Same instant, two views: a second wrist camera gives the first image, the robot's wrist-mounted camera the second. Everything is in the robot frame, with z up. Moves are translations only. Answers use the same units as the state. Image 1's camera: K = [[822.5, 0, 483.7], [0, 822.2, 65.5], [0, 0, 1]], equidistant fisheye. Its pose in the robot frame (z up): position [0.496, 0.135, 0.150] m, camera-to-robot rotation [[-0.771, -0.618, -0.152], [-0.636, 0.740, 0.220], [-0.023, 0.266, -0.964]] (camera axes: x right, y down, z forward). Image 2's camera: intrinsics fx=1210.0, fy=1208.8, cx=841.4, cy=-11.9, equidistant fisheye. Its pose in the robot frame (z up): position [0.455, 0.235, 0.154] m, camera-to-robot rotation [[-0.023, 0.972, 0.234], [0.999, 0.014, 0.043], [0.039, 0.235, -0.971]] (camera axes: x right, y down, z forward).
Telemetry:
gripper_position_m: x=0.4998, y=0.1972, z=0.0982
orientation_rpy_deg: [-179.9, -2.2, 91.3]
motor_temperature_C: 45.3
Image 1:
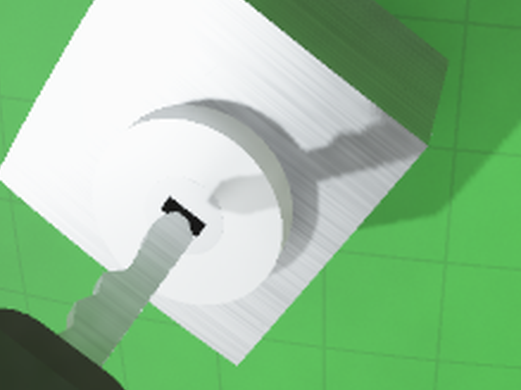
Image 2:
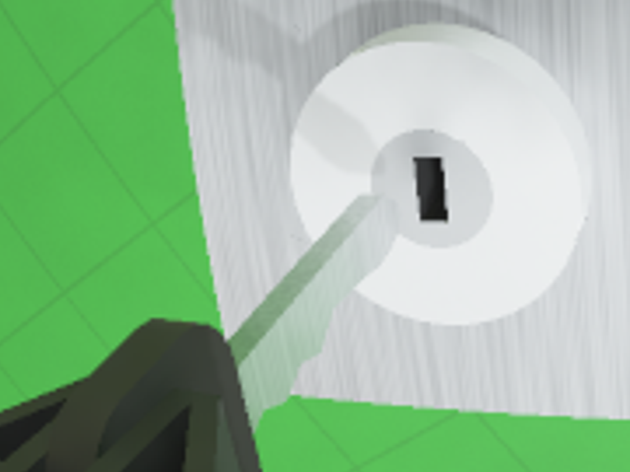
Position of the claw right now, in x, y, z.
x=0.4998, y=0.1972, z=0.0982
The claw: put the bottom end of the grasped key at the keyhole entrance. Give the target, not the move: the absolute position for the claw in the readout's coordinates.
x=0.4998, y=0.1998, z=0.0926
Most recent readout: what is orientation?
[-179.9, -2.2, 91.3]
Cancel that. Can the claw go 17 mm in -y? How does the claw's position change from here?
x=0.0000, y=-0.0170, z=0.0000
